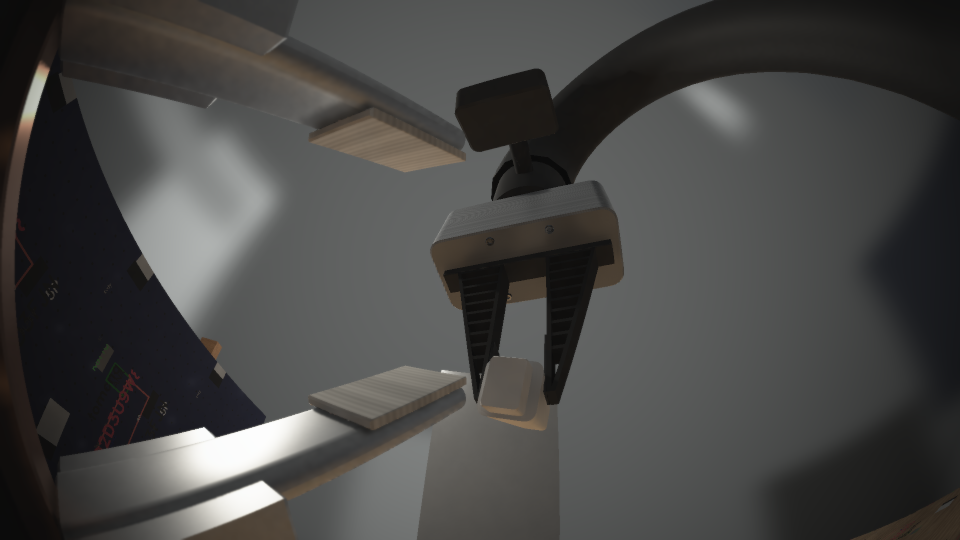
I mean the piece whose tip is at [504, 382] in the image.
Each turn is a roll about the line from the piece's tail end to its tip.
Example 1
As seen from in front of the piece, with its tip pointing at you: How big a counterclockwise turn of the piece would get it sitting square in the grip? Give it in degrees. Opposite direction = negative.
12
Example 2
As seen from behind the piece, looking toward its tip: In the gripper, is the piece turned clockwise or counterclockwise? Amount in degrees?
12 degrees counterclockwise
